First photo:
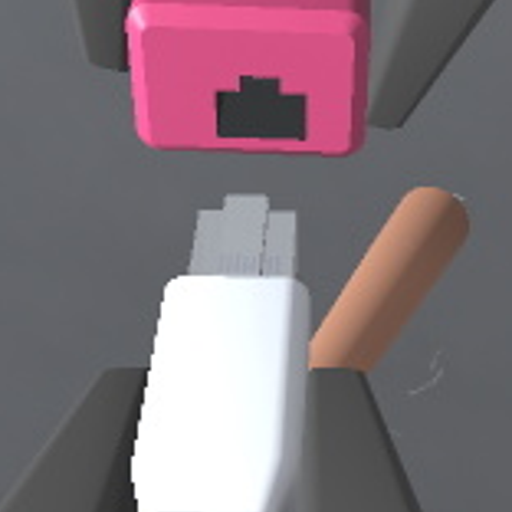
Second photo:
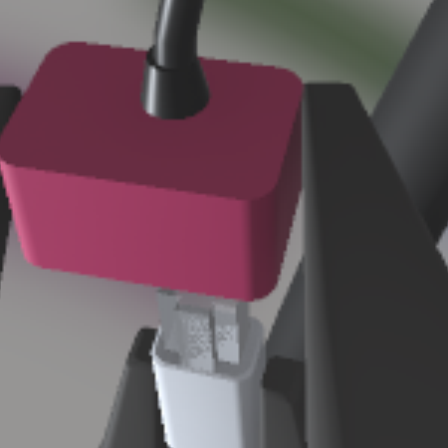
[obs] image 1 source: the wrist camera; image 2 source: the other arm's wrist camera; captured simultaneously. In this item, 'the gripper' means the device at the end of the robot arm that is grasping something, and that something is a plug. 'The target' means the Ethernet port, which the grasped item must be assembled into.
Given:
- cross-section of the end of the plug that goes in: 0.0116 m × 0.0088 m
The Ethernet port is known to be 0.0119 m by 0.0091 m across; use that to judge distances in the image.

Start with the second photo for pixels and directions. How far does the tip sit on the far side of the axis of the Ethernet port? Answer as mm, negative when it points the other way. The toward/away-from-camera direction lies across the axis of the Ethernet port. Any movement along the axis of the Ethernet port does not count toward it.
4.1
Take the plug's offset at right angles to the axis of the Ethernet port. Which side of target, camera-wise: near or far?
Far.
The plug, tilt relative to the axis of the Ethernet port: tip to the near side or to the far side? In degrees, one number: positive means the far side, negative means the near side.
-2
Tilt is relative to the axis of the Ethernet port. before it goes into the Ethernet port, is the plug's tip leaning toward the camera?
yes
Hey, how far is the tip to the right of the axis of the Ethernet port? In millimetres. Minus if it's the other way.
1.2
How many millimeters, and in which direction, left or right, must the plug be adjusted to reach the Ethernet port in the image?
1.2 mm, left
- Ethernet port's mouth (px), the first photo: (261, 115)
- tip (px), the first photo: (249, 231)
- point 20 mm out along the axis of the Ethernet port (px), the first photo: (250, 202)
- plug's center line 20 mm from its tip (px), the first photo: (236, 342)
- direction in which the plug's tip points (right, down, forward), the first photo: [0.01, -0.72, 0.70]
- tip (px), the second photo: (202, 280)
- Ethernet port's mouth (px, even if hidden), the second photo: (186, 208)
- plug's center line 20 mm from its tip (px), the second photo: (209, 357)
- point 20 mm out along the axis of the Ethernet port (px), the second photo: (195, 304)
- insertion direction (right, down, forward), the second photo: [-0.01, -0.72, -0.69]
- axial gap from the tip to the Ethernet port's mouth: 20.0 mm
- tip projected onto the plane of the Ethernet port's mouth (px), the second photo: (193, 184)
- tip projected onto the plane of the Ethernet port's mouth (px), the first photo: (260, 143)
